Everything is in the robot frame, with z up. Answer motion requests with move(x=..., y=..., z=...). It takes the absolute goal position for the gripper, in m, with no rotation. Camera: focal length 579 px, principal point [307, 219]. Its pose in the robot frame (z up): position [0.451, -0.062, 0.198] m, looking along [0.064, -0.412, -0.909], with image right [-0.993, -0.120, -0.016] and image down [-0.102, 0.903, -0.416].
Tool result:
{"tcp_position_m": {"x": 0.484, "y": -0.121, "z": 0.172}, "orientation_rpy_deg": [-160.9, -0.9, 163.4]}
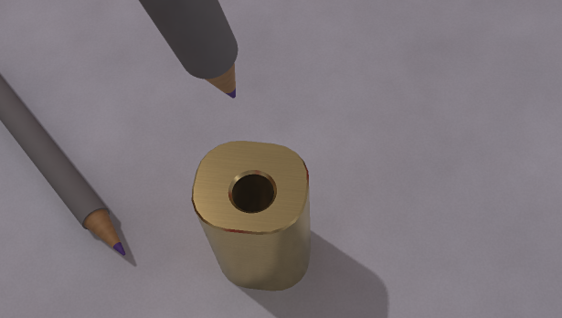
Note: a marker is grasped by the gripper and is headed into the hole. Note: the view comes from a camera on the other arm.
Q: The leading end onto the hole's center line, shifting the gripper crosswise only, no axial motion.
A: move(x=0.484, y=-0.120, z=0.172)
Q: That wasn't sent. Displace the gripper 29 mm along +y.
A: move(x=0.484, y=-0.092, z=0.172)
